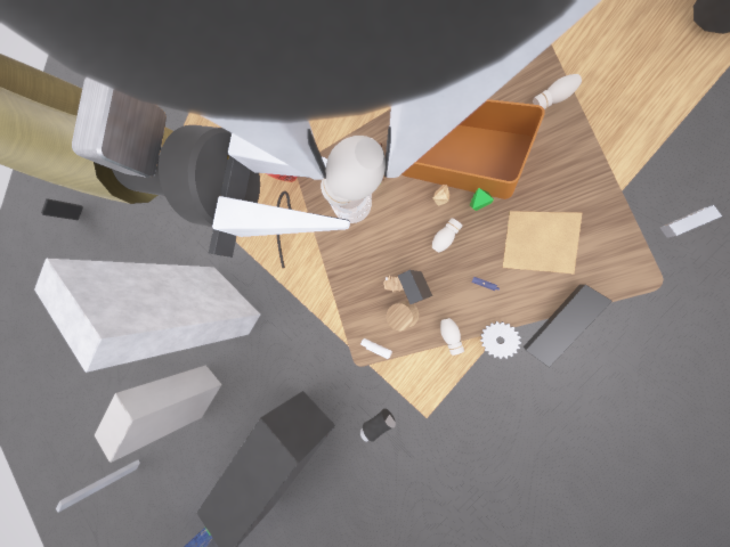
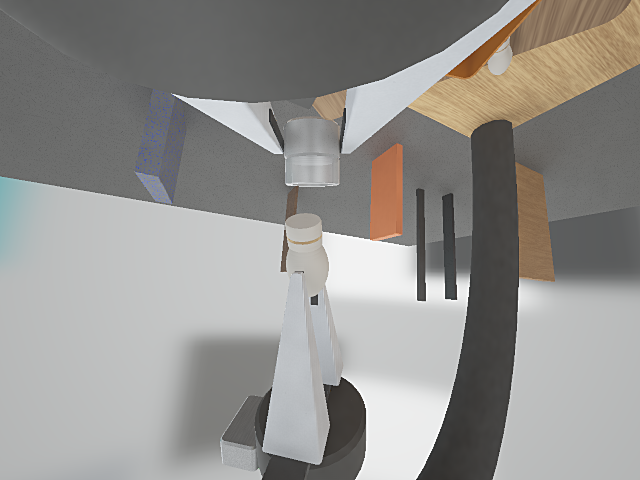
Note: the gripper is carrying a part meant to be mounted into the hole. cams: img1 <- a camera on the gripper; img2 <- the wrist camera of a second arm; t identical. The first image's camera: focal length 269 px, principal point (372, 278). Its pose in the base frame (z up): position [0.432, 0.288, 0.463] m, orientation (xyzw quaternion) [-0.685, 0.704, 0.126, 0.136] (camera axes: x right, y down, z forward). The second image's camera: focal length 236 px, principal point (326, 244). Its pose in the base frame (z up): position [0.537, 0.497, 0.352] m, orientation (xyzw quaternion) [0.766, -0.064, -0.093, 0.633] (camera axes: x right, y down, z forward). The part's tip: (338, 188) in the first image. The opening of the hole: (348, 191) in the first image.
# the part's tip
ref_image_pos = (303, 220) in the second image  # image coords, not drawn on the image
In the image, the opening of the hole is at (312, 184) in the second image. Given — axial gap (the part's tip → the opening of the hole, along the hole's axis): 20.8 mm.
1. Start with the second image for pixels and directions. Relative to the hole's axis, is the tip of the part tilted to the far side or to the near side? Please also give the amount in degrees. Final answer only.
near side, 22 degrees
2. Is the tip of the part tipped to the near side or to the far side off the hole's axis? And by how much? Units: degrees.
near side, 22 degrees
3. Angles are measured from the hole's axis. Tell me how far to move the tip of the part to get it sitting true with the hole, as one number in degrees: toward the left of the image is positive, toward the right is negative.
-4°
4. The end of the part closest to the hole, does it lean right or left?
It leans left.
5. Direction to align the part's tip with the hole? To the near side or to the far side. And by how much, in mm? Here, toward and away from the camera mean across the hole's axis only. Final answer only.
far side, 3.3 mm
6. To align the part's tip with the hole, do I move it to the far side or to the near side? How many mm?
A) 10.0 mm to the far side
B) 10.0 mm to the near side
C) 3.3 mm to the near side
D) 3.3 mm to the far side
D
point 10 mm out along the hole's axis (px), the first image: (347, 186)
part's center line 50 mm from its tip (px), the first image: (365, 158)
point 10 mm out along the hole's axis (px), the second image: (312, 202)
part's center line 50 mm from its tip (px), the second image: (309, 284)
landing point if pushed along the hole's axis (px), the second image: (302, 184)
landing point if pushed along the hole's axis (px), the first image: (341, 198)
